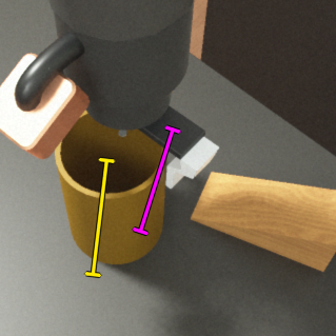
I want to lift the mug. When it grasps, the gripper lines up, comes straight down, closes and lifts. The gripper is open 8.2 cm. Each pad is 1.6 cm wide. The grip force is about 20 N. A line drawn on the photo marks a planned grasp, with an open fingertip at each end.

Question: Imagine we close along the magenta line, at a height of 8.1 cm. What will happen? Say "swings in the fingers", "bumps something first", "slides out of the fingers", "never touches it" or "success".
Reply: slides out of the fingers
